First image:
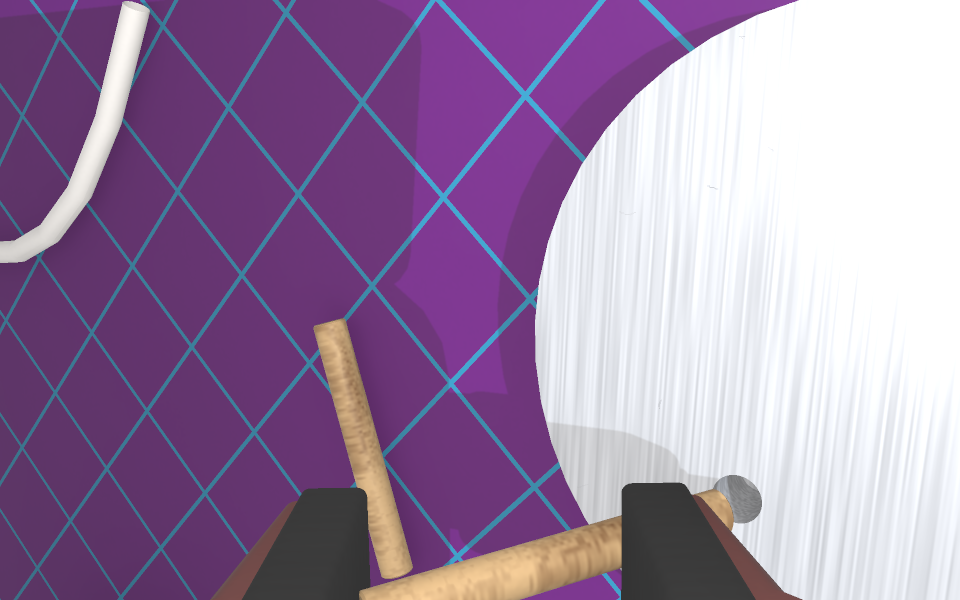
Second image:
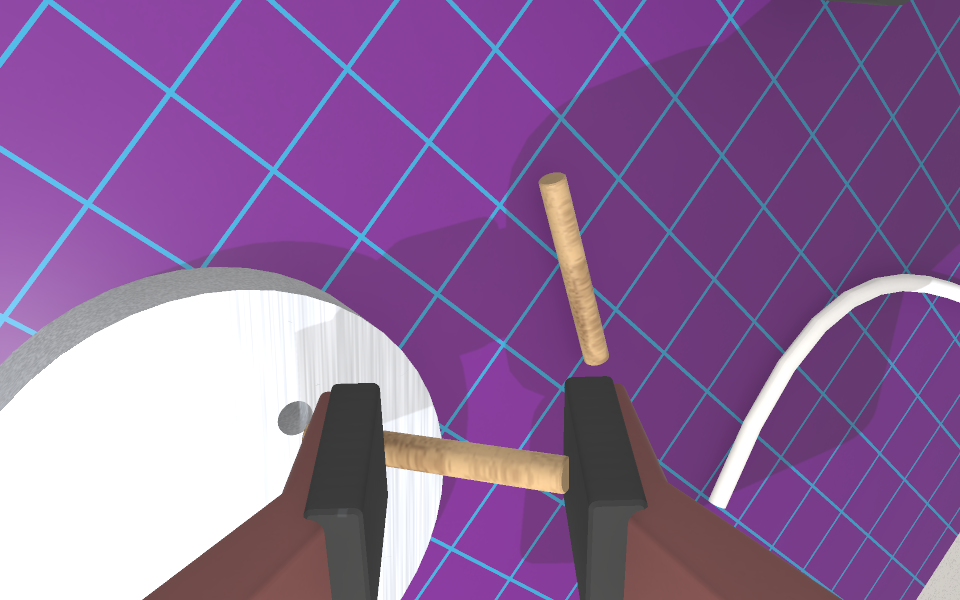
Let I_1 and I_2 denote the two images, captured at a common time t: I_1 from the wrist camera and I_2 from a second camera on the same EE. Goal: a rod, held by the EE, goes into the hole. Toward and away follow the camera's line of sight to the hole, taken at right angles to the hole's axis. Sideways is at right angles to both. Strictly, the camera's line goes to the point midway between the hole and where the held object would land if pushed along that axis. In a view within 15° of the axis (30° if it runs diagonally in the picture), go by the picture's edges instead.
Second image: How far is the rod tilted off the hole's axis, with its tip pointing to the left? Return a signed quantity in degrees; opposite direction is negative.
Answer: 31
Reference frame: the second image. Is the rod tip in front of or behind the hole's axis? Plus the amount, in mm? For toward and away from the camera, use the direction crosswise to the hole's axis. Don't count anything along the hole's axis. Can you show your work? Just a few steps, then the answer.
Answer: The second image: tip at (310, 437), hole at (295, 418)
The first image: tip at (720, 511), hole at (736, 499)
Let g be the gap along the axis, d the offset away from the second image's camera, and s the offset to the right in the second image
s ≈ -0.3 mm
In the second image it looks 3.8 mm out along the axis: 0.56 g + 0.83 d = 3.8
In the first image it looks 2.3 mm out along the axis: 0.46 g - 0.35 d + 0.81 s = 2.3
Solving: g = 6.0 mm, d = 0.6 mm
=> behind, 0.6 mm
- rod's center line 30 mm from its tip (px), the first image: (479, 583)
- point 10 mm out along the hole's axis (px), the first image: (708, 530)
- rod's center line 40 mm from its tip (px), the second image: (550, 472)
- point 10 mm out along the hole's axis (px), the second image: (320, 444)
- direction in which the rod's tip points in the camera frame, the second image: [-0.92, -0.07, 0.40]
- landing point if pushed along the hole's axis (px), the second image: (295, 421)
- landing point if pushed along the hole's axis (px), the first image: (736, 493)
